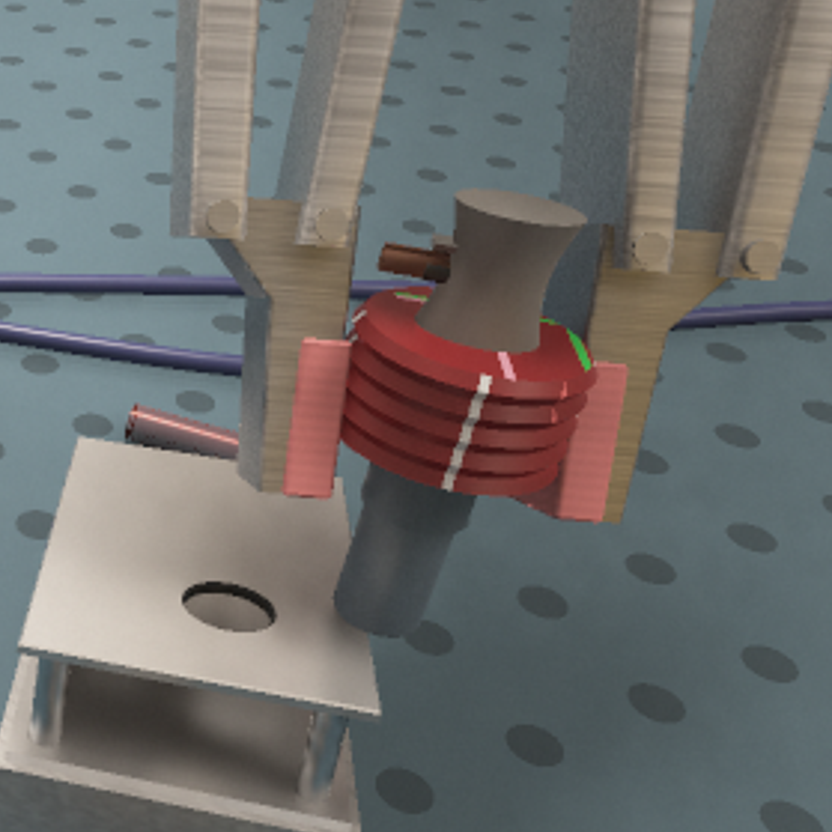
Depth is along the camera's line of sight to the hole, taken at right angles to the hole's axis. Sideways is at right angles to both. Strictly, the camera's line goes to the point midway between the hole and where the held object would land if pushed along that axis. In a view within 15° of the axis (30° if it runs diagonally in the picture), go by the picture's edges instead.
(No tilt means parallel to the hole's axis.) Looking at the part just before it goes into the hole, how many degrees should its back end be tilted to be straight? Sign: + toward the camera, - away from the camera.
-4.1°
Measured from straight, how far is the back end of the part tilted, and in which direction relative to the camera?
4.1°, toward the camera
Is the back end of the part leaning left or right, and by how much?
Right, 3.6°
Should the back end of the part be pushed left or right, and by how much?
Left, 3.6°
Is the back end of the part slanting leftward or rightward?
It slants rightward.
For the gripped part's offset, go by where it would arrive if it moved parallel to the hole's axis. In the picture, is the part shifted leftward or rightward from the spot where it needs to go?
It's shifted rightward.
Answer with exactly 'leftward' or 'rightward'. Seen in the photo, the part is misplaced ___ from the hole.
rightward
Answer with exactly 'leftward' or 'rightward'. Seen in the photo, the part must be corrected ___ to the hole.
leftward
